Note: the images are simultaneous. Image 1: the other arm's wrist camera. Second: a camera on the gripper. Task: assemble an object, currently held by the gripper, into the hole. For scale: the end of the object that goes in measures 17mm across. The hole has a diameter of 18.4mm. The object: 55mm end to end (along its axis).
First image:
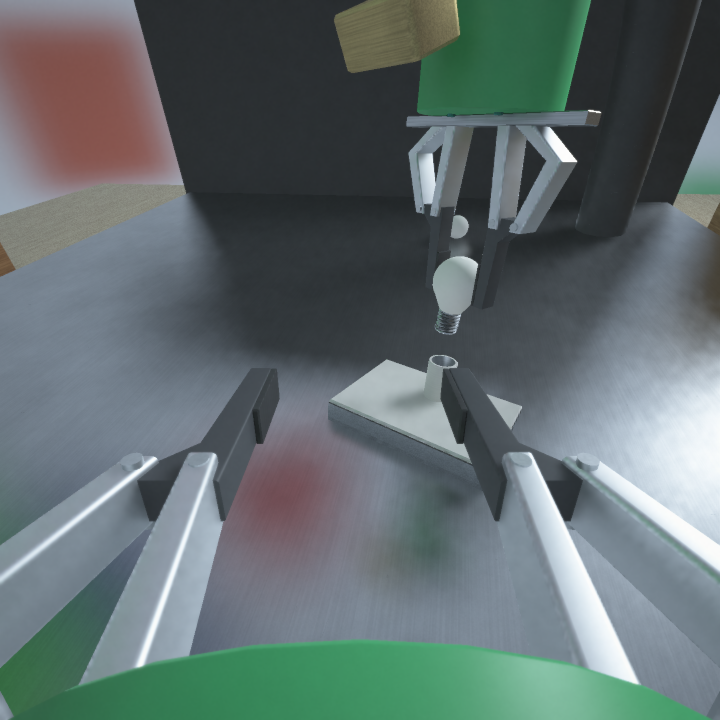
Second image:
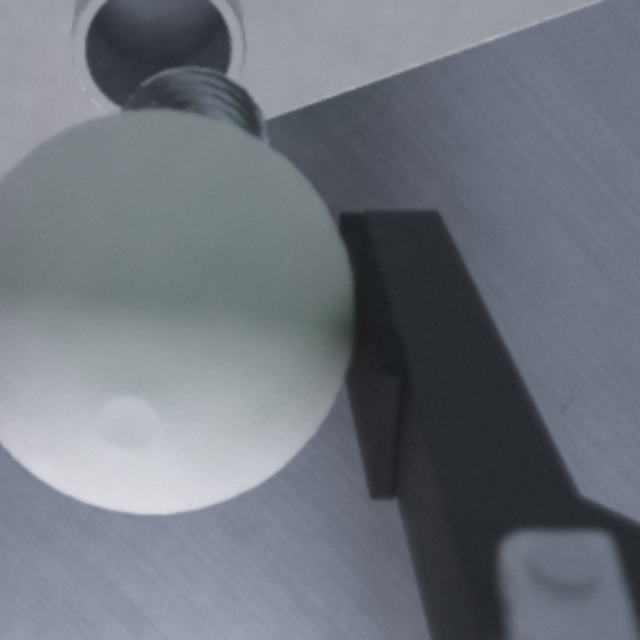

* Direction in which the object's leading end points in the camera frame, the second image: [0.11, -0.43, 0.90]
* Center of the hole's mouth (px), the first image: (443, 361)
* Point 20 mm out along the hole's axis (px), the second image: (159, 116)
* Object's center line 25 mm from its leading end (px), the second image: (169, 240)
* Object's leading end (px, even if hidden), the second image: (192, 134)
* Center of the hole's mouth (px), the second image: (158, 50)
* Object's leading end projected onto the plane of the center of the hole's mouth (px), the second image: (187, 49)
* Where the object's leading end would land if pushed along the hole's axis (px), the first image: (439, 359)

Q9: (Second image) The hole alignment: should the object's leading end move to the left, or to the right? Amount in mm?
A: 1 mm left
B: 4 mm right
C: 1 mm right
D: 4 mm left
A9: D

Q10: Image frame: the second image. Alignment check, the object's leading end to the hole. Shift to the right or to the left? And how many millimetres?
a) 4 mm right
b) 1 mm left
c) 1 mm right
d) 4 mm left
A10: d
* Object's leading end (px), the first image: (445, 329)
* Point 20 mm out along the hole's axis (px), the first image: (447, 337)

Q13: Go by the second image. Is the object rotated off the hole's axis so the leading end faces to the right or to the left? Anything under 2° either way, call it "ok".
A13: Right

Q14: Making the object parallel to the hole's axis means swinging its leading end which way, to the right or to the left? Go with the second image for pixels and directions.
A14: Left

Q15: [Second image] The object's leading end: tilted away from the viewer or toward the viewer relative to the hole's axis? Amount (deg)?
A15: 1° away

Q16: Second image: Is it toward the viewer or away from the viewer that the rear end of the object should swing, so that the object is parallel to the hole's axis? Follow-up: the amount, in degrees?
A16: 1° away

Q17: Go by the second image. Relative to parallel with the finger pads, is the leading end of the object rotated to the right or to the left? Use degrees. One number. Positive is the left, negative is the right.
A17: -7
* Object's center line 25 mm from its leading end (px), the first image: (453, 299)
